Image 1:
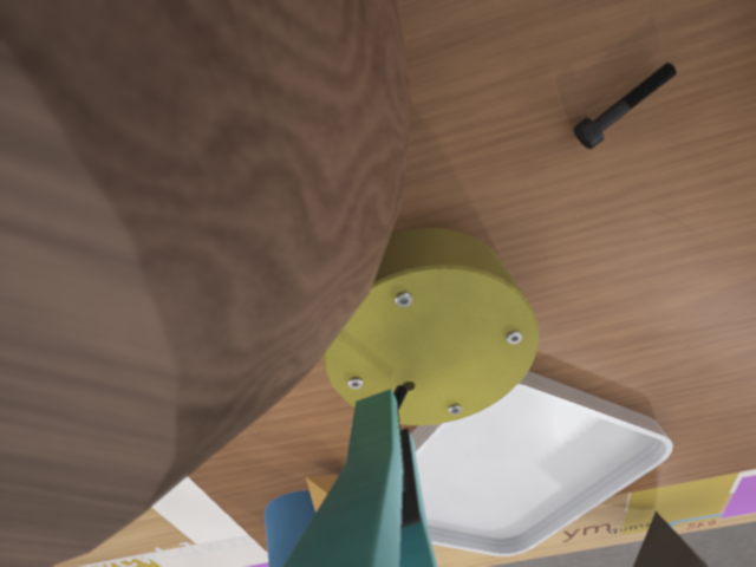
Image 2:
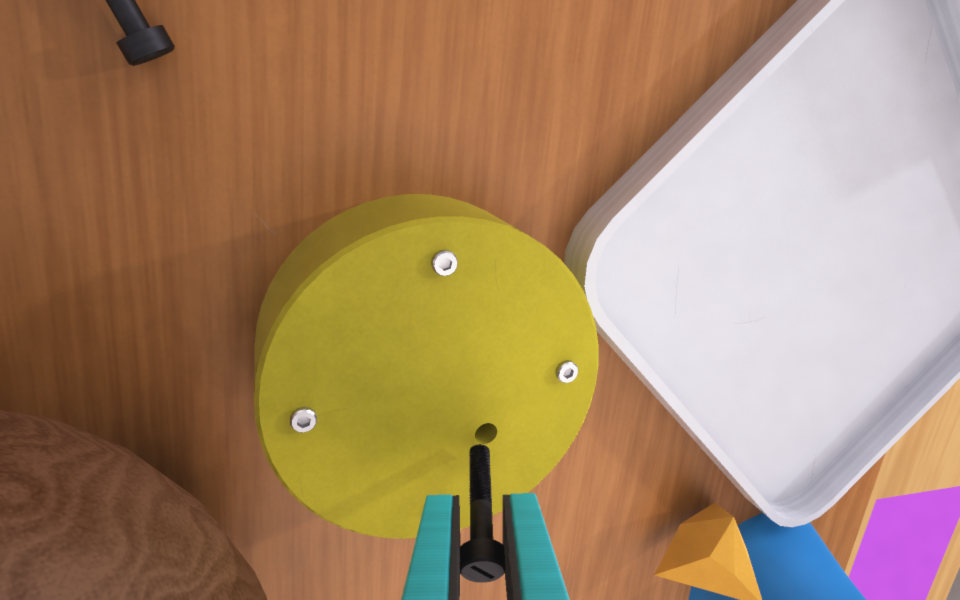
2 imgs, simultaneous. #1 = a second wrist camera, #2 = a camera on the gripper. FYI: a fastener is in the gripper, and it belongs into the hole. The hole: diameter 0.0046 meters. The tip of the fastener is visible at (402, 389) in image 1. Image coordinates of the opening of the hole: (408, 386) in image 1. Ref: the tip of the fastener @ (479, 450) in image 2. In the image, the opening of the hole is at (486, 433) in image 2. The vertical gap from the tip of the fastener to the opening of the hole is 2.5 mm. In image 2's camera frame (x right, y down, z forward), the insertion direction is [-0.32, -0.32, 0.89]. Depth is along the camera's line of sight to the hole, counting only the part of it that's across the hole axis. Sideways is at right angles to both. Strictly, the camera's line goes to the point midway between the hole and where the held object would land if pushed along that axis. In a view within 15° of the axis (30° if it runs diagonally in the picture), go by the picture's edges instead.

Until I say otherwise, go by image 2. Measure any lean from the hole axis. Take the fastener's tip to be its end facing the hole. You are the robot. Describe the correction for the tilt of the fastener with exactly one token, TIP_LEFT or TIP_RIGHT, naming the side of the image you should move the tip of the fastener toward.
TIP_LEFT
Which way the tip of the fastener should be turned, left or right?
It should be turned to the left.
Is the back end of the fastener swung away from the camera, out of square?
Yes
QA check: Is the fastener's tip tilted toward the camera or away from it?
The tip is tilted 10.0° toward the camera.
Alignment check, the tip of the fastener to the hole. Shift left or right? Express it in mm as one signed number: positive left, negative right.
-2.8
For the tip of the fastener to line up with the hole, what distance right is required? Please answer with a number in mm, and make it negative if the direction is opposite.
+2.8
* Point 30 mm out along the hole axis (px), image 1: (421, 477)
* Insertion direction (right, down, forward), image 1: [-0.06, -0.55, 0.83]
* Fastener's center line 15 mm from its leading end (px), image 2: (481, 521)
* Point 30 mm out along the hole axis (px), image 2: (552, 536)
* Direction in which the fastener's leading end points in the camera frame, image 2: [-0.02, -0.63, 0.78]
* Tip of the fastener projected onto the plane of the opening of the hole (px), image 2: (475, 443)
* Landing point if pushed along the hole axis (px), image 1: (401, 383)
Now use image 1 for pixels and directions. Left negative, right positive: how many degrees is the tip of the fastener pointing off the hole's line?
22.5°
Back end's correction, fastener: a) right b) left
a
